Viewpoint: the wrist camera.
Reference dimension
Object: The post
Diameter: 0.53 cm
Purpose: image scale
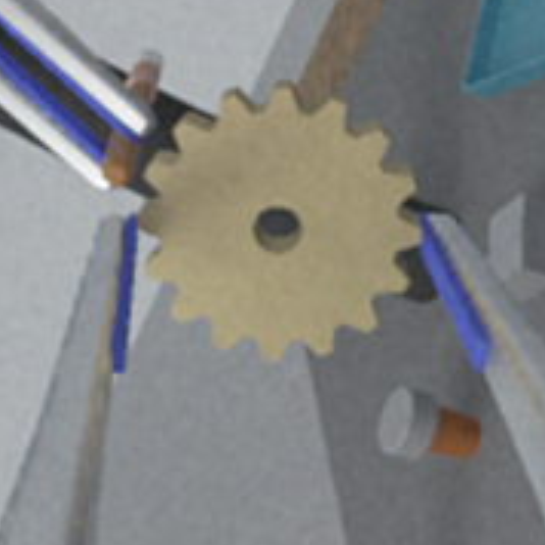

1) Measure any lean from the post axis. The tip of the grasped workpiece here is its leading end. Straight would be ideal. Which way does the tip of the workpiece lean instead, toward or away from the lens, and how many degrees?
Away from the lens, 3°
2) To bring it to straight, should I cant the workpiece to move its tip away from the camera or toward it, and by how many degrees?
Tip toward the camera, 3°
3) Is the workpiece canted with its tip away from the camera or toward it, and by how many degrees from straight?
Tip away from the camera, 3°
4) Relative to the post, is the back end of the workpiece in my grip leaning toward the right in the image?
No
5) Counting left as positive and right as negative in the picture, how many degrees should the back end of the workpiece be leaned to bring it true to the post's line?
-6°
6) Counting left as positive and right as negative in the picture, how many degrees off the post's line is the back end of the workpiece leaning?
6°
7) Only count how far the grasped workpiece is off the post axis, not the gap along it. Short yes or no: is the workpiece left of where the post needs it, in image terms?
No
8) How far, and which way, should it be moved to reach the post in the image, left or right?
26 mm left
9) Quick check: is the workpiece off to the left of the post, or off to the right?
It's off to the right.
